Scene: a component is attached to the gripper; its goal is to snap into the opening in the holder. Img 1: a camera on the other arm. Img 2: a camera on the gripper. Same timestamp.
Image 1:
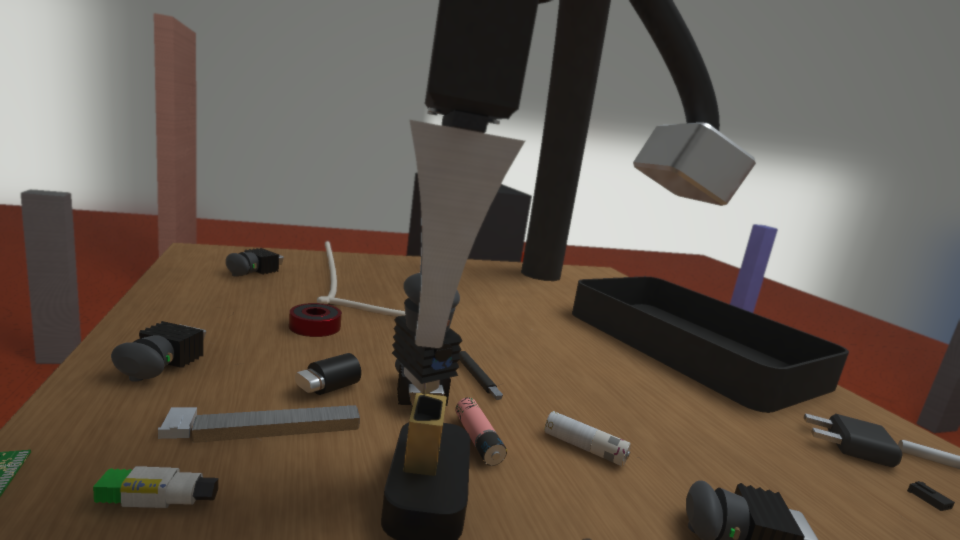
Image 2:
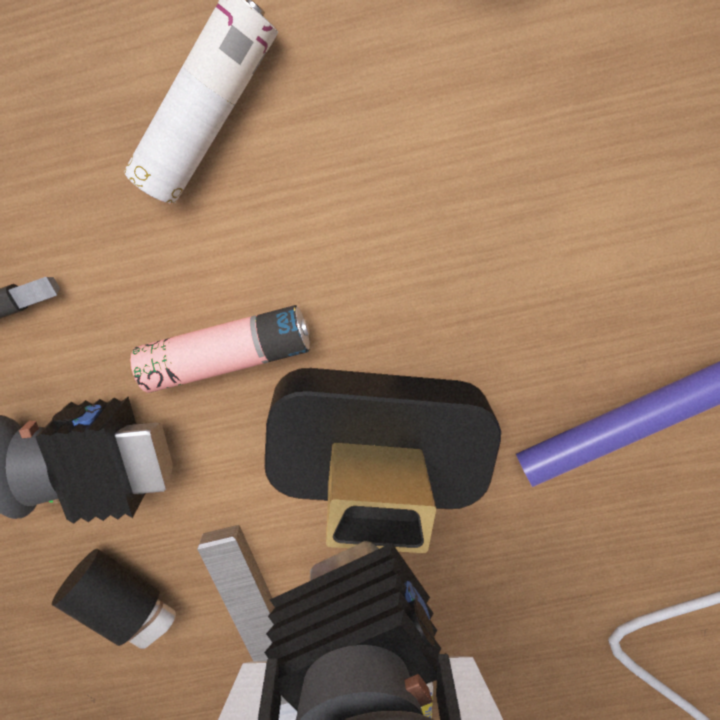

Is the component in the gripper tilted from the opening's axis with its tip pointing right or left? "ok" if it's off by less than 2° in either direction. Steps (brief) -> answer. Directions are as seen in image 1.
Tip at (422, 382)
10 mm back along its center line: (424, 364)
If it were straight, that would be at (424, 363)
The difference has a component of 0.5 px left
At about 2.06 px/mm, that's 0.5 / 2.06 = 0.2 mm
Its rear end leans asin(0.2 / 10) = 1° that way, so its tip points right
So: ok
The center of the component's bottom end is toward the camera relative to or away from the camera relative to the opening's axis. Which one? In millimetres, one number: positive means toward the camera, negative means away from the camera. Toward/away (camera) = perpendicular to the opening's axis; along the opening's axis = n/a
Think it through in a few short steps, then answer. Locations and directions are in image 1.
Image 1: tip at (422, 382), opening at (428, 408)
Image 2: tip at (348, 565), opening at (380, 527)
Let g be the gap along the axis, d the offset away from image 1's camera, and s the offset to the right in image 1
s ≈ -4.8 mm
In image 1 it looks 11.9 mm out along the axis: 0.86 g + 0.51 d + 0.01 s = 11.9
In image 2 it looks -8.7 mm across the axis (right is positive): -0.99 d + 0.15 s = -8.7
Solving: g = 9.1 mm, d = 8.1 mm
So: -8.1
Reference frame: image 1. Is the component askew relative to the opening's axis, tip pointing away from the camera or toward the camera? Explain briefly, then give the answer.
If it were straight, the component would be seen about 62° from end-on
It's seen about 60° from end-on
Its rear end leans 62 - 60 = 2° toward the camera, so its tip points away from the camera
So: Away
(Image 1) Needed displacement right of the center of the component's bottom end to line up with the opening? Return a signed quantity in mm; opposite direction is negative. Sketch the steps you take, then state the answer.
Tip at (422, 382), opening at (428, 408)
Gap along the axis ≈ 9.1 mm
Pushed straight in, it lands at (420, 398)
Its miss has a component of 9.9 px left
Scale that way ≈ 2.05 px/mm
Offset = 9.9 / 2.05 = 4.8 mm
So: 4.8
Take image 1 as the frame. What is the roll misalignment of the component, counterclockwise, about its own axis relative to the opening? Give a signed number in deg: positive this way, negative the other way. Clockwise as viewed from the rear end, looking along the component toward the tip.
35
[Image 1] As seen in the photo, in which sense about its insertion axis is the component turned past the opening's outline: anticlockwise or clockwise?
anticlockwise
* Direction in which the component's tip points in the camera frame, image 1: [-0.12, 0.95, 0.30]
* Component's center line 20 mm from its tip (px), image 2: (353, 635)
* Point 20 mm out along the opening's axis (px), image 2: (385, 585)
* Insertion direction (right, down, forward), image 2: [-0.03, -0.40, 0.92]
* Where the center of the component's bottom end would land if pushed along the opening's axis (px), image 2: (348, 540)
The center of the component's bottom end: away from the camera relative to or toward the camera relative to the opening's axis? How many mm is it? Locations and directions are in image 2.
Away, 3.9 mm
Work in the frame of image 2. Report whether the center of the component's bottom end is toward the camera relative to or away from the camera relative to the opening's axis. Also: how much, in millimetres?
Away, 3.9 mm
